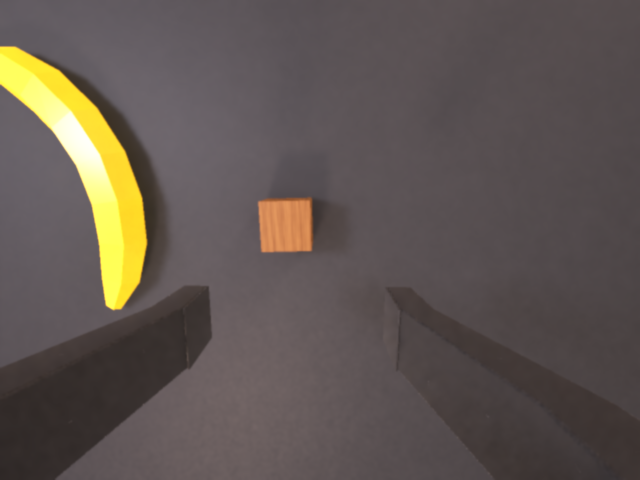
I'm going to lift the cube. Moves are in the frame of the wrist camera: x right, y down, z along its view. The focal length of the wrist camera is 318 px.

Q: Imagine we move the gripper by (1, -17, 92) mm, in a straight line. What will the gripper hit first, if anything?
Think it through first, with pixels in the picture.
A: Path of the gripper's tip: (297, 312) to (307, 258)
Height above the table: 89 mm to -5 mm
After 90 mm, a finger hits the table at (360, 244).
Answer: The table
